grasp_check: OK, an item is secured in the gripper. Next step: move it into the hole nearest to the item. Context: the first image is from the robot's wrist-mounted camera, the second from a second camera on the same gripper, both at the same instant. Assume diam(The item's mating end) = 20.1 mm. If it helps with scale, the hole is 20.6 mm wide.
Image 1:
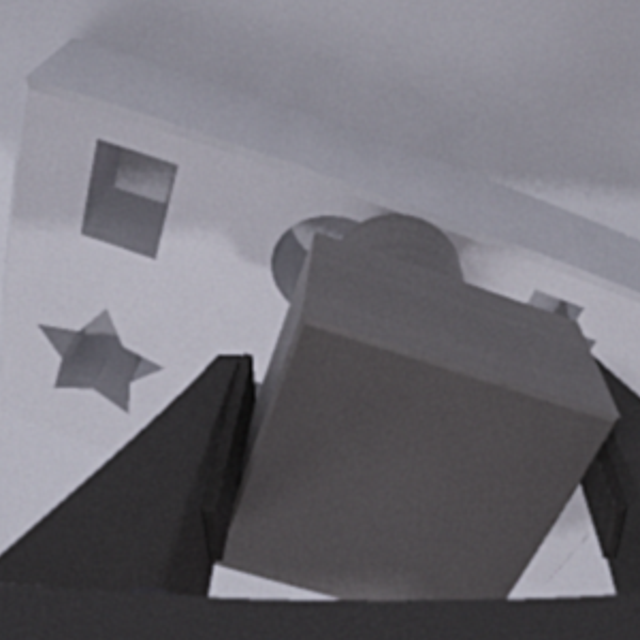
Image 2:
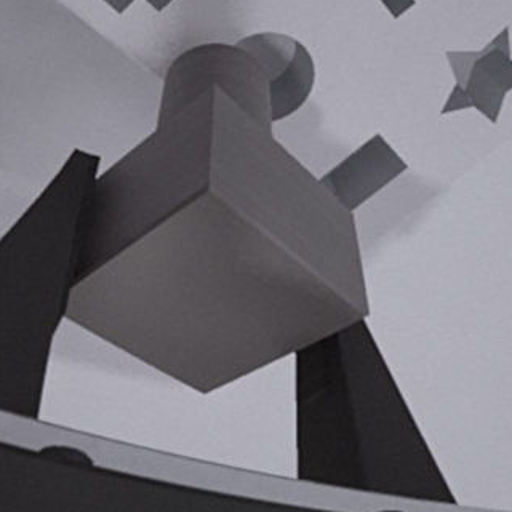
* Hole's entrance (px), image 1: [334, 271]
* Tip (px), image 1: [394, 276]
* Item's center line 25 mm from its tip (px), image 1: [399, 358]
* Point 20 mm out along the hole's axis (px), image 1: [314, 350]
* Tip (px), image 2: [216, 89]
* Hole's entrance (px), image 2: [265, 79]
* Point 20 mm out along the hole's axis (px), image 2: [287, 128]
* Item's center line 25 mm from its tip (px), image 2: [211, 173]
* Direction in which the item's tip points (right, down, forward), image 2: [-0.03, -0.75, 0.66]
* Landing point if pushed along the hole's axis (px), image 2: [212, 76]
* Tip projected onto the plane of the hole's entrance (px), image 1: [397, 255]

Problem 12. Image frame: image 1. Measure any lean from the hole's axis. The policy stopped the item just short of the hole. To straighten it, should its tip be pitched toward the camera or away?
Its tip should be pitched toward the camera.

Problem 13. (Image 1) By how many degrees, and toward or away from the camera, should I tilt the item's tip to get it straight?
11 degrees, toward the camera.

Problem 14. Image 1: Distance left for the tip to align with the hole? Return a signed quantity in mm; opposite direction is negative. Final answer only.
+9.3

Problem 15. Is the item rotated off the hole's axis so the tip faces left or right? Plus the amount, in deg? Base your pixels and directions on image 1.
4° left

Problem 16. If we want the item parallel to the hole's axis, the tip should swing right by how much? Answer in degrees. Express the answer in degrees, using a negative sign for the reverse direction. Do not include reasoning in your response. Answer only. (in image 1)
+4

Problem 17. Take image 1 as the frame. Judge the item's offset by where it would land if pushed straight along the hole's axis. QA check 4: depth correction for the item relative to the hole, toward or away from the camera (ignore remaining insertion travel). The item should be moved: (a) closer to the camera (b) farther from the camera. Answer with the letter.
b

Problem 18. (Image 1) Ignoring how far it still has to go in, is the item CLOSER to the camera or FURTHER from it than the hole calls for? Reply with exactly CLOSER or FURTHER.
CLOSER
